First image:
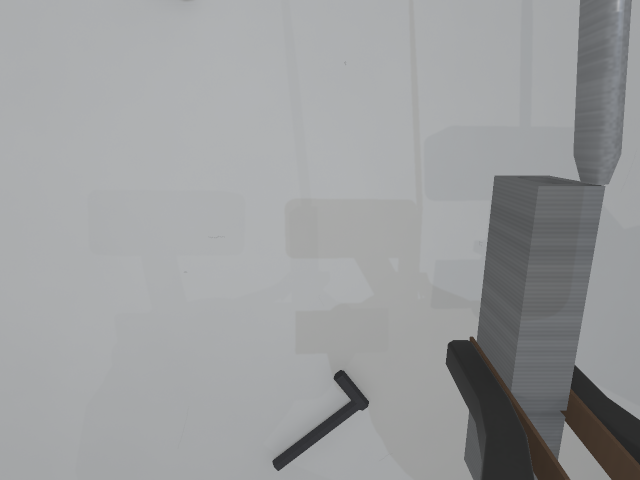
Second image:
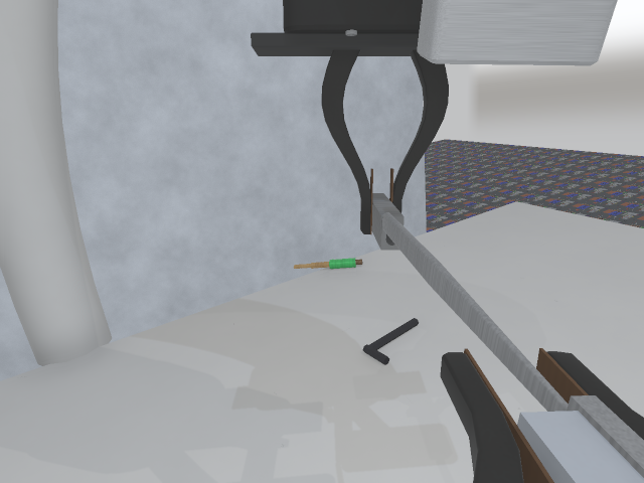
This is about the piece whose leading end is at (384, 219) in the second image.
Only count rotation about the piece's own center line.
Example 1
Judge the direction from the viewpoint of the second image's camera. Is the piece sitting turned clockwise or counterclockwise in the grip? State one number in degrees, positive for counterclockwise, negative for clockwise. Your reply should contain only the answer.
-3.2
